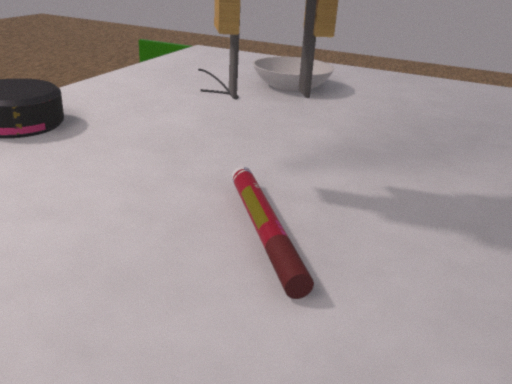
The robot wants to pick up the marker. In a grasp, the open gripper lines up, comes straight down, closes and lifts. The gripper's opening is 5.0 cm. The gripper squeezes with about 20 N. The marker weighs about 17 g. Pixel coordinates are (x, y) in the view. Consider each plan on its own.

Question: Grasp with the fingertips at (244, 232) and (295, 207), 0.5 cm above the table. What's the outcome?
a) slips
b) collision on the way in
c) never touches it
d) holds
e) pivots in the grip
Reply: d

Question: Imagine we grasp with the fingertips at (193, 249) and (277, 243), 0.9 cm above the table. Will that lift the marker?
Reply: No

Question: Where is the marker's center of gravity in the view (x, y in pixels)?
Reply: (265, 221)

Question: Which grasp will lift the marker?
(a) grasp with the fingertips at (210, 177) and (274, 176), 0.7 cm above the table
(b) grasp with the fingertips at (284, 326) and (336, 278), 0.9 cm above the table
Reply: (a)

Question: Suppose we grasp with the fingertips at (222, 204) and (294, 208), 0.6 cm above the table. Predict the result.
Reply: It's held firmly, and lifts cleanly.

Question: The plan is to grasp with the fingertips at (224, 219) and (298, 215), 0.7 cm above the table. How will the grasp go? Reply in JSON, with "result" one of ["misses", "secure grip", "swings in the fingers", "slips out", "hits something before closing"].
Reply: {"result": "secure grip"}

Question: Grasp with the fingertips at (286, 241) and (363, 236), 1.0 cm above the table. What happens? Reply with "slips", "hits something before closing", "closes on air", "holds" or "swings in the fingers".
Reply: hits something before closing

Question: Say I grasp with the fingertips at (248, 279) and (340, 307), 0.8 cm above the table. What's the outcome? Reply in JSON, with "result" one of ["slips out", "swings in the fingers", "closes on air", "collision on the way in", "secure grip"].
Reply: {"result": "slips out"}

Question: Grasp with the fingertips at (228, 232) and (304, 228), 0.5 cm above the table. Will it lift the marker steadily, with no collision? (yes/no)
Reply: yes

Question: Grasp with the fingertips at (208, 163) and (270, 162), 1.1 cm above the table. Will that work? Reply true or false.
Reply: false
